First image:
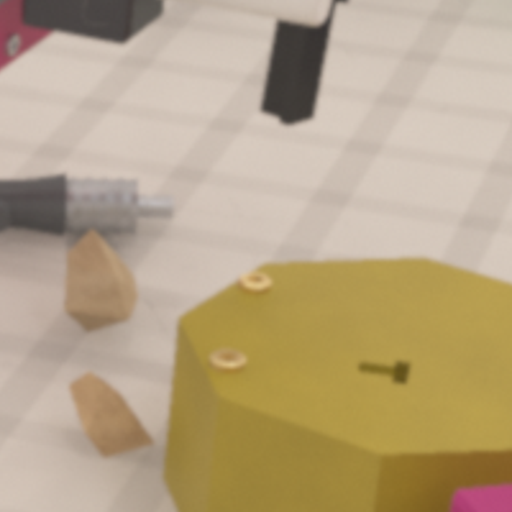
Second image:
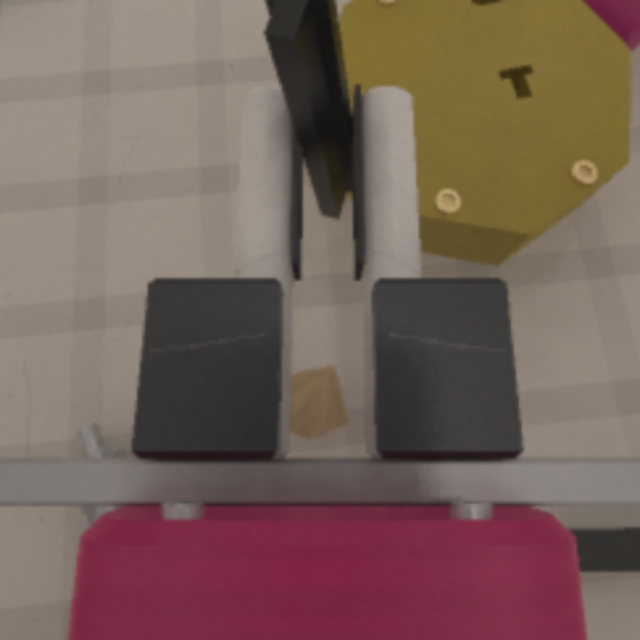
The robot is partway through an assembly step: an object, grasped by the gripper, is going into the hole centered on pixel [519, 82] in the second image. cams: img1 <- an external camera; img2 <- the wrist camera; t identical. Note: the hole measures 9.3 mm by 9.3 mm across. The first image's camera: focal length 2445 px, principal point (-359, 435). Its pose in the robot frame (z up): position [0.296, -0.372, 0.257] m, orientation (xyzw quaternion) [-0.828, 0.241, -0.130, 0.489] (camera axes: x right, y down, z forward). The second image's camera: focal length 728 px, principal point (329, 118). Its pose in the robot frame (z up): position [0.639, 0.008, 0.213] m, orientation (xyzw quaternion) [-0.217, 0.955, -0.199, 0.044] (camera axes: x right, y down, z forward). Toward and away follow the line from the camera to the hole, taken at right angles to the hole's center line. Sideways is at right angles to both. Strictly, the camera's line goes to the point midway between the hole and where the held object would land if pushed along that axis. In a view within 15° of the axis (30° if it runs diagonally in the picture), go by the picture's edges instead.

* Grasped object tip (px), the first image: (283, 116)
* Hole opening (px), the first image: (383, 370)
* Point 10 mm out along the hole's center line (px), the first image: (390, 323)
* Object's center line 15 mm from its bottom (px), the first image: (296, 46)
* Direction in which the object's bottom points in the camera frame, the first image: [-0.06, 0.90, 0.44]
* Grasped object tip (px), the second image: (335, 198)
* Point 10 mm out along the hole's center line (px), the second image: (529, 65)
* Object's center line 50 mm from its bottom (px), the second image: (309, 88)
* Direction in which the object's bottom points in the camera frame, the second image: [0.09, 0.44, 0.90]
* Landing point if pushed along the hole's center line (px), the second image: (334, 229)
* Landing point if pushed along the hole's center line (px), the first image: (269, 230)
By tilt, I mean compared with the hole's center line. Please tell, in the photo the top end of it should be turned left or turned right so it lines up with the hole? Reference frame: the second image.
right
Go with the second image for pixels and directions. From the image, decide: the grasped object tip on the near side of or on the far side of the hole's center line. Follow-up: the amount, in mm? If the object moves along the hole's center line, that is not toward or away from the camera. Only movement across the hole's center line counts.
Near side, 56 mm
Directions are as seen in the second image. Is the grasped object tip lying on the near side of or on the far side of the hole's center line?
Near side
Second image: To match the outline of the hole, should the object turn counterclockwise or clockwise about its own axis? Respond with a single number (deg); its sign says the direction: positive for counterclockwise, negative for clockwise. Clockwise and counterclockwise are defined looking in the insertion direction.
28
